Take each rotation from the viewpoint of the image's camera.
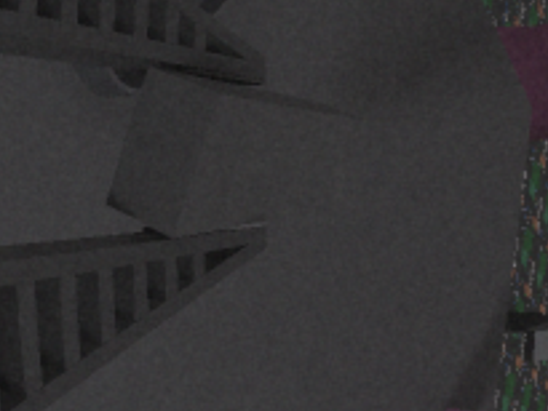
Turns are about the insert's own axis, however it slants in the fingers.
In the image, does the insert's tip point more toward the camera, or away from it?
away

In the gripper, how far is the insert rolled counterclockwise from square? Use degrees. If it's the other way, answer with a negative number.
-21

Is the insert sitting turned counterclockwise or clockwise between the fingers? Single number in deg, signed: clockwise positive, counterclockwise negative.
21
